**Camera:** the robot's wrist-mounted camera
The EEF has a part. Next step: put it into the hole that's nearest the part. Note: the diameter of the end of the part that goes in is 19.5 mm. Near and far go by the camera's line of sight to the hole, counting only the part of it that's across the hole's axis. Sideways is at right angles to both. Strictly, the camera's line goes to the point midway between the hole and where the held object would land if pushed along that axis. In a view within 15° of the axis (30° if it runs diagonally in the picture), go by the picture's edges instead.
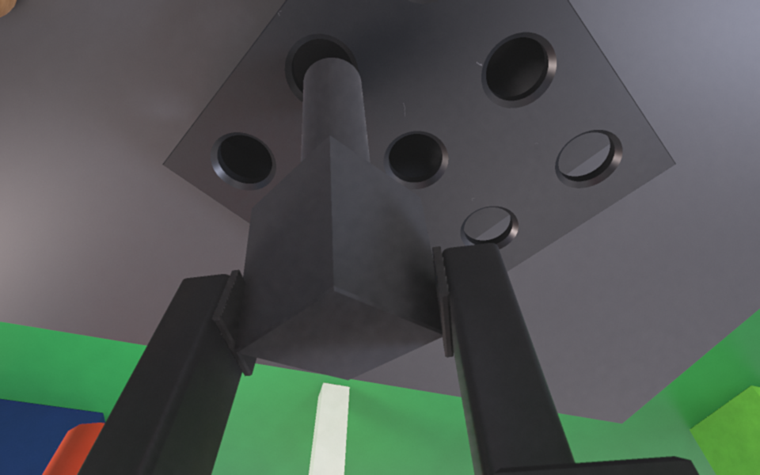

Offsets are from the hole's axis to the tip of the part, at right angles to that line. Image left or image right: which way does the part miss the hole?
Image right
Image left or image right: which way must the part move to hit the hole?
Image left
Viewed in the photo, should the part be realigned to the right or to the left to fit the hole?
Left
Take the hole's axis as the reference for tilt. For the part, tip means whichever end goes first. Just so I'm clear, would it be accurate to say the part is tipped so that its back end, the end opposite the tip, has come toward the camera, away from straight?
No
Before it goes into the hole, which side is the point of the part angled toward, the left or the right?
It's angled toward the left.
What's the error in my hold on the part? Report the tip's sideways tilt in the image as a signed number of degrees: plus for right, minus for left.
-10°
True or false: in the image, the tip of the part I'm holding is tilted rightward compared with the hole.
False
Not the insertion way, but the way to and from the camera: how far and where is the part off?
0.8 mm too far from the camera
